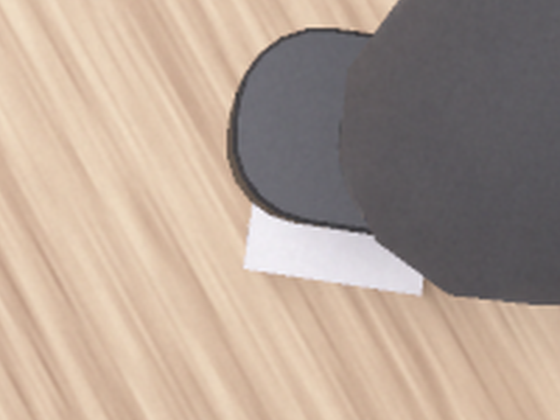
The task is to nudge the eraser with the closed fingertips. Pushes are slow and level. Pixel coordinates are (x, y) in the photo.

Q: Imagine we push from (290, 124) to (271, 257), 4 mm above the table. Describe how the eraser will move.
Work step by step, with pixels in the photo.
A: In the photo, it goes mostly down.
The center of mass is at (335, 246).
The push's line passes left of the center of mass.
Pushing down, left of the center of mass, turns it counterclockwise.
Answer: It slides, and turns counterclockwise by about 45° (seen from above).
